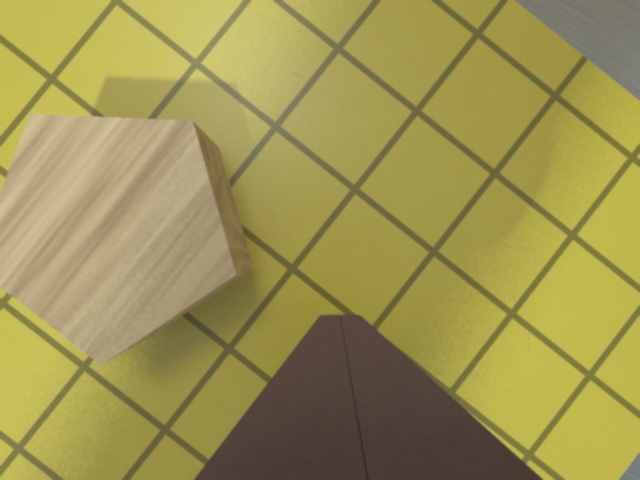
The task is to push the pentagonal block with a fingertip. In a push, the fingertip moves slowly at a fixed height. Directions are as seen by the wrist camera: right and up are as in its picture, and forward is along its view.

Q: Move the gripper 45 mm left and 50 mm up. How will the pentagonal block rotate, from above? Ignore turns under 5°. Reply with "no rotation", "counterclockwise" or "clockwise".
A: counterclockwise

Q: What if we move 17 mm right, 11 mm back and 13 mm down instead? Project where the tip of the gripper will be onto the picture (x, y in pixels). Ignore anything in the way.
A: (402, 375)

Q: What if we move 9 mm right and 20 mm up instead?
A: (368, 255)

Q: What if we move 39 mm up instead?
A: (339, 194)
